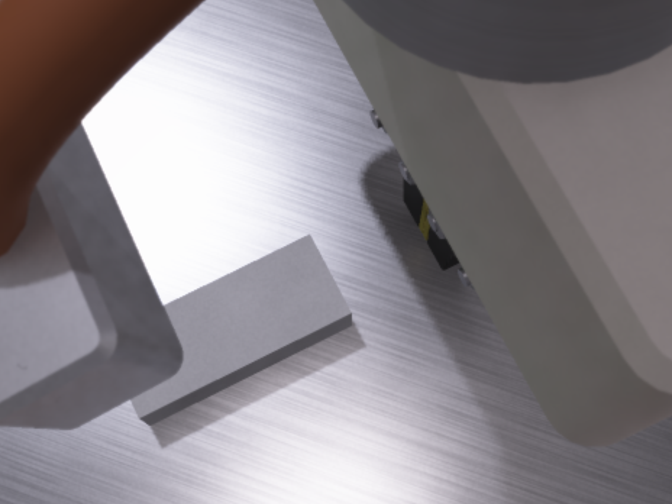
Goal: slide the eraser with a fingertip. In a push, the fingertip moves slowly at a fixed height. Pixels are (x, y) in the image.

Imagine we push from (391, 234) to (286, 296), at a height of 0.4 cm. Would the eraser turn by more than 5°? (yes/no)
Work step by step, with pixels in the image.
In the image, it goes mostly left.
The center of mass is at (229, 330).
The push's line passes through the center of mass.
Pushing left, through the center of mass, slides it with almost no turn.
Answer: no
